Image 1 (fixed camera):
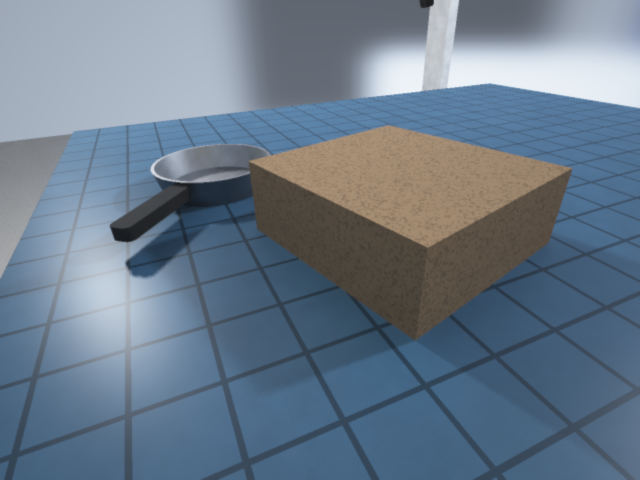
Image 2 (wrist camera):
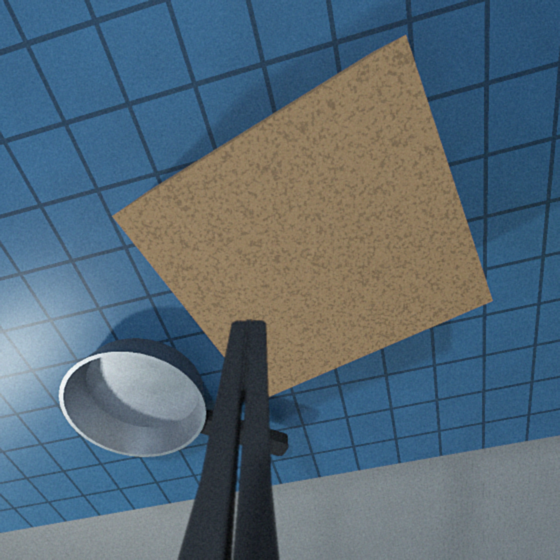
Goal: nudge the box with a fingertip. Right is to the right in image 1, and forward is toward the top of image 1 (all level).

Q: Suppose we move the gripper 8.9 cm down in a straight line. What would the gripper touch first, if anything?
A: Nothing
